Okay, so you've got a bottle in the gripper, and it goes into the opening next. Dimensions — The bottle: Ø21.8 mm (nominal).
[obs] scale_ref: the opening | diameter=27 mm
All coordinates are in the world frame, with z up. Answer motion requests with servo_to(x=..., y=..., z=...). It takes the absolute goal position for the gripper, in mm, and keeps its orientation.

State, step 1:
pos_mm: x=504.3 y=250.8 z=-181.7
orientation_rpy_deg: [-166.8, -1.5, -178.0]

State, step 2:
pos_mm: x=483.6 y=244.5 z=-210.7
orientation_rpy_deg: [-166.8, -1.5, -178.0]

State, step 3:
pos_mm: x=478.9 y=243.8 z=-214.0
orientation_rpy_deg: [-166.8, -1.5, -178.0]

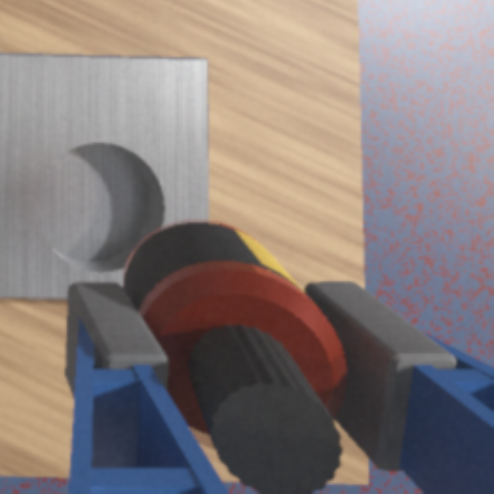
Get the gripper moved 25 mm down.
servo_to(x=478.9, y=243.8, z=-239.0)
